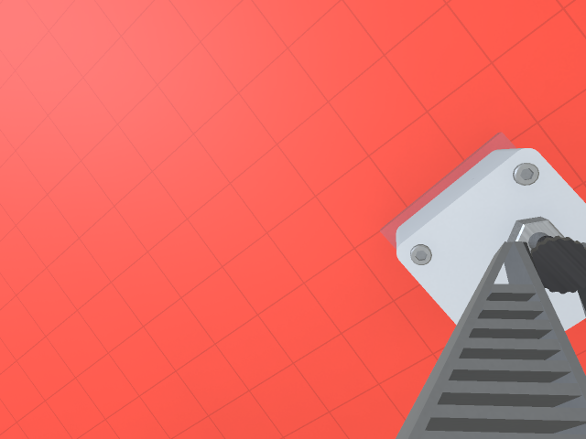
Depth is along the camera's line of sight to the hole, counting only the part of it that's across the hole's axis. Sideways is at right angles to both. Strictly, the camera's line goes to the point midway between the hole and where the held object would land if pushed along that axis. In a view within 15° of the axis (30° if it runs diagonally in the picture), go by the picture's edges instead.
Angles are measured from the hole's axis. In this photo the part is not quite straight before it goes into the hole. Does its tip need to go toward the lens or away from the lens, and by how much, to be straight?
Toward the lens, 12°
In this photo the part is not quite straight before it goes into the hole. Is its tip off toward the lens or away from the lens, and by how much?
Away from the lens, 12°
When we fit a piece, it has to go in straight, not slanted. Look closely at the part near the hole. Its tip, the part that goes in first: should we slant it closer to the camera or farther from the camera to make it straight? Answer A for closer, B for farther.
A
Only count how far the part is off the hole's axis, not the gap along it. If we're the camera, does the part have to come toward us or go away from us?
away from us
